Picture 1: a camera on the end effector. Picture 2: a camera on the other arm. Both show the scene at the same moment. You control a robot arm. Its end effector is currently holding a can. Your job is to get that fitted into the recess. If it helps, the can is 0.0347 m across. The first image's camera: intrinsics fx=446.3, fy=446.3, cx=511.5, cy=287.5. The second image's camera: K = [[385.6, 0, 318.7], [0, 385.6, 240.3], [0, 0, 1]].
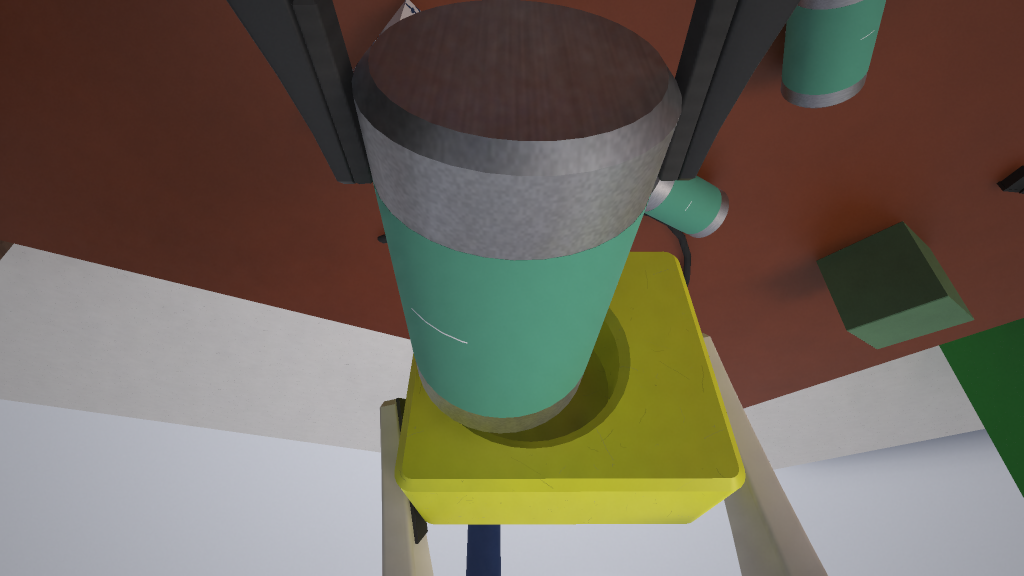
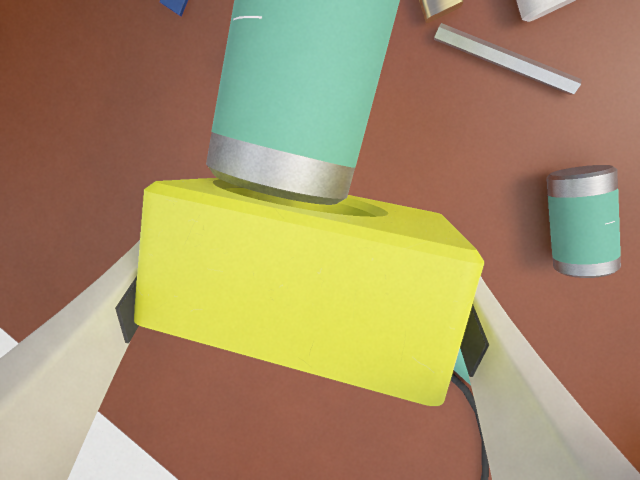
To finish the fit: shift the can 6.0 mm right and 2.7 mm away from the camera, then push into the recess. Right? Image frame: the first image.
No. Swing the can's rear end 4 deg left, pivoting on its leading end. Then make that move, and slide it straight in.
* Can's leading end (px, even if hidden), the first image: (501, 356)
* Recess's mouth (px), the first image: (528, 347)
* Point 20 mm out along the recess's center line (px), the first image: (530, 291)
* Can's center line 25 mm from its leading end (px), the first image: (505, 282)
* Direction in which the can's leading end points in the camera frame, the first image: [-0.05, 0.62, 0.78]
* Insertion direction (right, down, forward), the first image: [0.01, 0.63, 0.78]
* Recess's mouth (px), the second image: (302, 195)
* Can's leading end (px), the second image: (277, 187)
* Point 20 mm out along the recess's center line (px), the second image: (316, 113)
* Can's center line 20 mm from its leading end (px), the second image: (295, 104)
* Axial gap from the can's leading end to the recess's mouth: 1.1 mm
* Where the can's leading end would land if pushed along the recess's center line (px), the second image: (276, 191)
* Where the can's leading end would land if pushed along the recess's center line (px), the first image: (501, 359)
